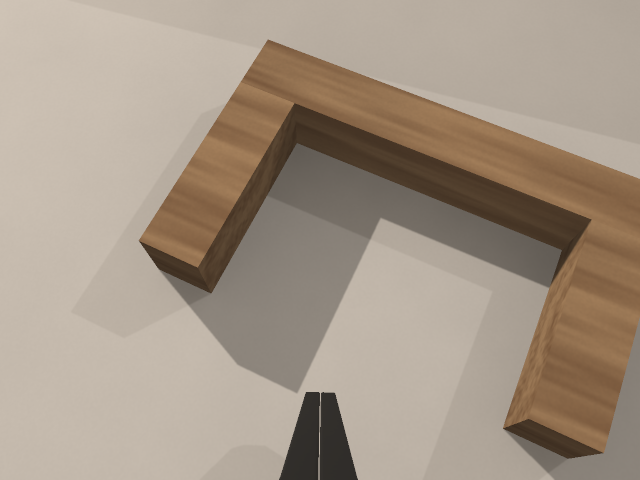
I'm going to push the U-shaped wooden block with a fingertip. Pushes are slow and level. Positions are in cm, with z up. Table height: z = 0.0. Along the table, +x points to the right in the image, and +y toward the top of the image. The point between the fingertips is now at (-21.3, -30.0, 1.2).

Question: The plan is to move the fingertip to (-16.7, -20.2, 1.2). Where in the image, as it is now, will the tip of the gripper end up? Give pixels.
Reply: (483, 59)

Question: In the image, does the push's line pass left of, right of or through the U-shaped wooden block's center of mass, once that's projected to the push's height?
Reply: Through it

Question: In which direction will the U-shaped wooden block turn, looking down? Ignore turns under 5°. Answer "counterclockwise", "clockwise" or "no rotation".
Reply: no rotation
